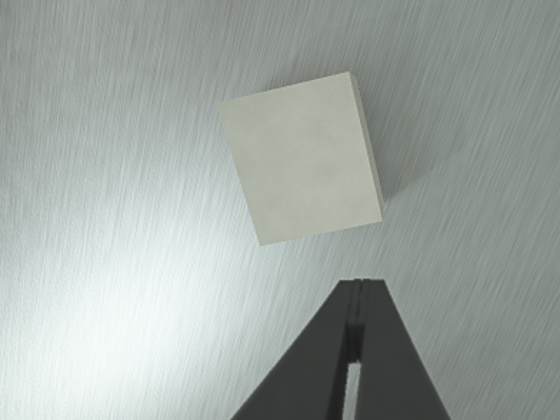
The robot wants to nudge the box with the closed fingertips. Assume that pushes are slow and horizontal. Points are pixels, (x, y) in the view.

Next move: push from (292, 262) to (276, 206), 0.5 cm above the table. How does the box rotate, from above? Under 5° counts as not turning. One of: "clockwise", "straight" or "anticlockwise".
clockwise

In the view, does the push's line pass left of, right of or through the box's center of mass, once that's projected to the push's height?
Left of it

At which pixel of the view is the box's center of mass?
(309, 159)

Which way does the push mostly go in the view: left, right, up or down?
up
